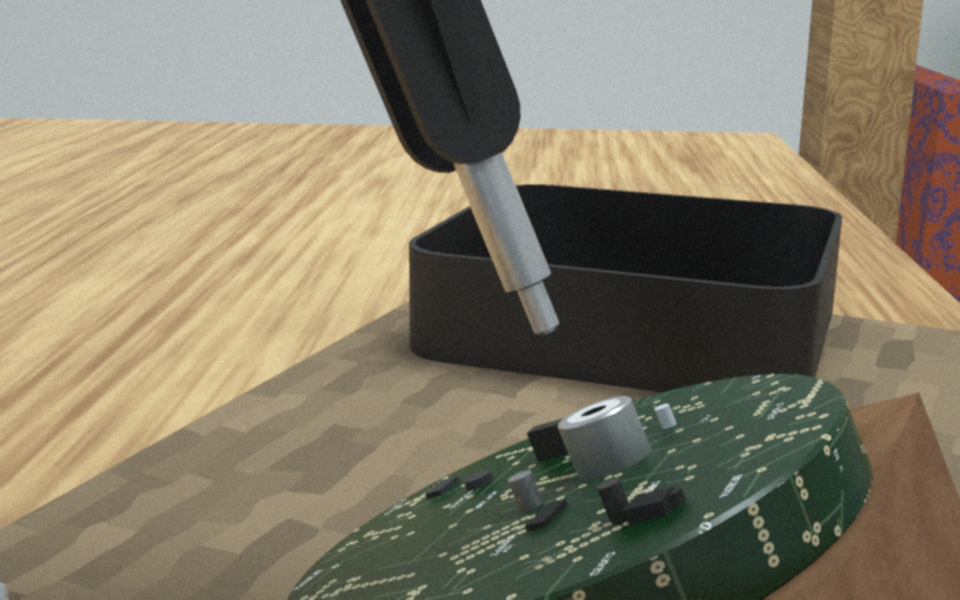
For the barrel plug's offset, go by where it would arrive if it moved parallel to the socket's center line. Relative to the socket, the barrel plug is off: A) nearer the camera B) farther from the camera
A
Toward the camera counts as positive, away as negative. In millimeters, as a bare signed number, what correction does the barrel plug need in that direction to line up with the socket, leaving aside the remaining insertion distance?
-9
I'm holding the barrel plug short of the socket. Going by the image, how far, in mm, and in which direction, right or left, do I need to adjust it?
3 mm, right
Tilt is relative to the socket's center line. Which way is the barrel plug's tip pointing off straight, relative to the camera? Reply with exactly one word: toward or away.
away
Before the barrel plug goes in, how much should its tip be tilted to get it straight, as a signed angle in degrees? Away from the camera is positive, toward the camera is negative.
-2.6°
